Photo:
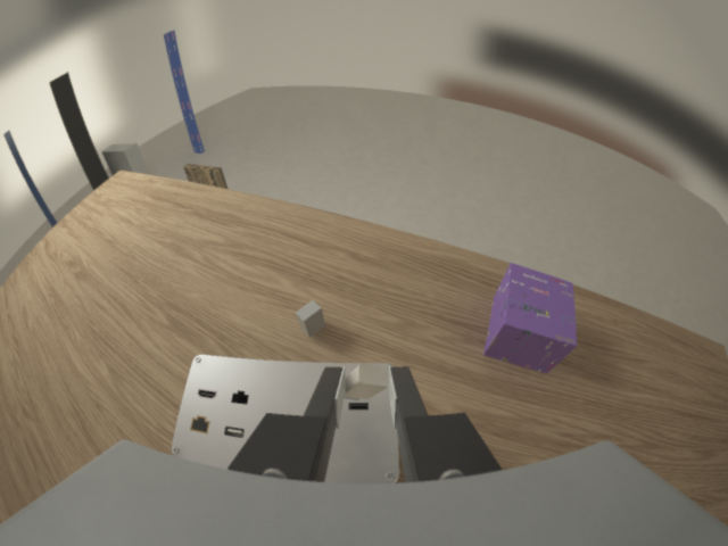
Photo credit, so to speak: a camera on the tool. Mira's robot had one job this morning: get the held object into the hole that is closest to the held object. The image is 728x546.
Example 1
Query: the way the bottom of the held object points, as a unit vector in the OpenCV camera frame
[-0.39, 0.59, 0.71]
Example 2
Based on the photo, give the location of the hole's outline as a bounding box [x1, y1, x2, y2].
[348, 402, 368, 410]
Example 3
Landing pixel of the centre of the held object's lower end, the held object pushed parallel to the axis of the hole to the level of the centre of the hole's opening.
(350, 408)
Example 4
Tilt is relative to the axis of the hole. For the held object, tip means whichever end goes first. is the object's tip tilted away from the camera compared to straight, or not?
yes
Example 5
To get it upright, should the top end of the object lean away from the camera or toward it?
away
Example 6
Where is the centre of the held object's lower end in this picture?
(347, 395)
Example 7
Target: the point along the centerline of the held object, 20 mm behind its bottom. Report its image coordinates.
(361, 384)
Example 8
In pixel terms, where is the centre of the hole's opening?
(358, 406)
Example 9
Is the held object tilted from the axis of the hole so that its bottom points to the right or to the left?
left
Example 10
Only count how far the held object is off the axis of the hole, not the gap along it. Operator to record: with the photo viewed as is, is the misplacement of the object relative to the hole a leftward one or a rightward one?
Leftward
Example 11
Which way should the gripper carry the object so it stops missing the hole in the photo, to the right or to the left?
It should carry it to the right.
